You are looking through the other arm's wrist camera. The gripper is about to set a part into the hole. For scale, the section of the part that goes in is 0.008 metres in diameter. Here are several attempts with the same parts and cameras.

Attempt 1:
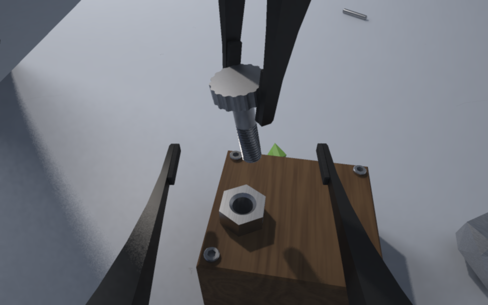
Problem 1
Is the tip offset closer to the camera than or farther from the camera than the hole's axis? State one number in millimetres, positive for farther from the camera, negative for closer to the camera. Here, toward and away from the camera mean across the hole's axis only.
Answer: +6

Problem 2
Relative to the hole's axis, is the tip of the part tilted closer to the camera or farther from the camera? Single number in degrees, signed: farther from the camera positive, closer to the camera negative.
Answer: 0

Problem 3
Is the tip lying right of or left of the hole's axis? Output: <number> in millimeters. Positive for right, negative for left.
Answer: +3

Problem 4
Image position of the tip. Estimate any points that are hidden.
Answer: [252, 156]

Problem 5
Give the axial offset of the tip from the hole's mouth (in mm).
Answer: 24 mm

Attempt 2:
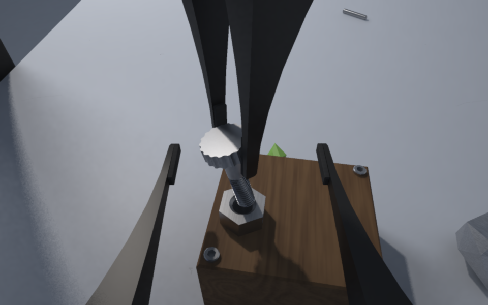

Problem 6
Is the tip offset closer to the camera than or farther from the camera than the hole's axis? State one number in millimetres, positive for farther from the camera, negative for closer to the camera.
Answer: +1

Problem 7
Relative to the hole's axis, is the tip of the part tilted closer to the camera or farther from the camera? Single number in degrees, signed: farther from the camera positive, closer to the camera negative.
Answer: -3

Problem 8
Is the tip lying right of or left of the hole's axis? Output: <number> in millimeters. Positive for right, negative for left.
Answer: +2

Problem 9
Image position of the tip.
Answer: [246, 200]

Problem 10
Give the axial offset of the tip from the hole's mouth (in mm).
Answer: 1 mm

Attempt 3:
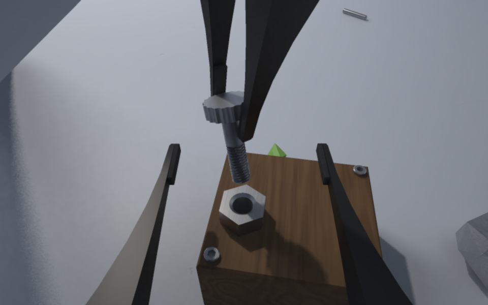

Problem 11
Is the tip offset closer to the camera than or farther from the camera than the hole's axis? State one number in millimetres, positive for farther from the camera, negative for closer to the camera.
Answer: +5

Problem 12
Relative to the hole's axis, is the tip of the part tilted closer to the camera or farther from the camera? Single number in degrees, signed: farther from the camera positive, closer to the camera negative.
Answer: -17

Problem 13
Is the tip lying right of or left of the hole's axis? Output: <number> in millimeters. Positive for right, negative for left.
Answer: -1

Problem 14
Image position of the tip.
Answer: [241, 179]

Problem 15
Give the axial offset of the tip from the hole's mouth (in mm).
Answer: 10 mm

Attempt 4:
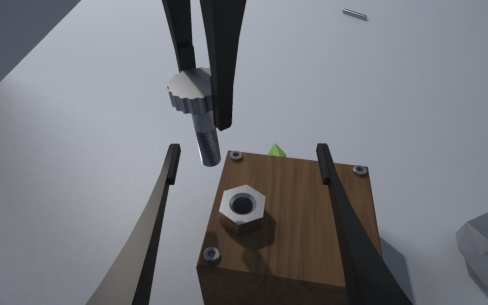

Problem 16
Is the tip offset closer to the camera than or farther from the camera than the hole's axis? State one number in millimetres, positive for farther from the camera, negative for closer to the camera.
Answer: +6

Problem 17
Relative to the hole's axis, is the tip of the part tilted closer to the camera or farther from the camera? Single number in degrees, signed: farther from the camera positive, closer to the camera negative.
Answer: -1

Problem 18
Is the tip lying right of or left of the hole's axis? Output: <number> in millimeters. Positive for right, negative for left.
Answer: -13

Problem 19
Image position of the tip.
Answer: [211, 160]

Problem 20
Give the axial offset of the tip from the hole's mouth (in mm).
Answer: 22 mm

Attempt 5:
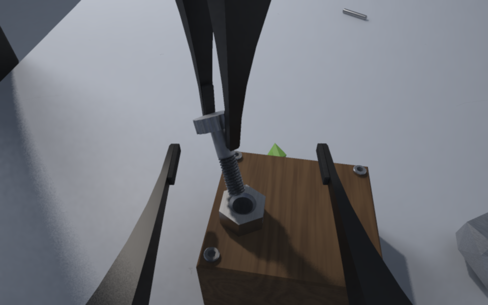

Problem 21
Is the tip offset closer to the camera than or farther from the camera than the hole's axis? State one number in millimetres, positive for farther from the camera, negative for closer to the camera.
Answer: +4

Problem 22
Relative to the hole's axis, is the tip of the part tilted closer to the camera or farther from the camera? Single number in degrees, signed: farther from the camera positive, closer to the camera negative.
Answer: -32

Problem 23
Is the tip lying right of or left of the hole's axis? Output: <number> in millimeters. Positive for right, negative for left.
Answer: -2

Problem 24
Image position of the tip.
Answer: [237, 192]

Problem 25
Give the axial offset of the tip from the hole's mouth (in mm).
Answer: 3 mm

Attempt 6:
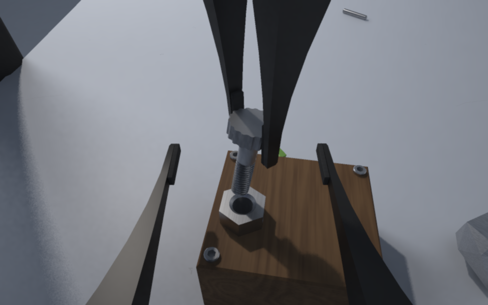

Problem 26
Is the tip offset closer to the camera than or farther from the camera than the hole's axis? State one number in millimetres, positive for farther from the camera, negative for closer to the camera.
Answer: +4

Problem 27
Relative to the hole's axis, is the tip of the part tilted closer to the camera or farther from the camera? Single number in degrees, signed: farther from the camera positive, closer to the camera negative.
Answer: -5

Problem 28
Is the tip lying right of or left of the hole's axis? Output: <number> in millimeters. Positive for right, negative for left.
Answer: -1

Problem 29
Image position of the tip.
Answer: [239, 189]

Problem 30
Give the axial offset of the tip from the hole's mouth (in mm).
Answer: 5 mm
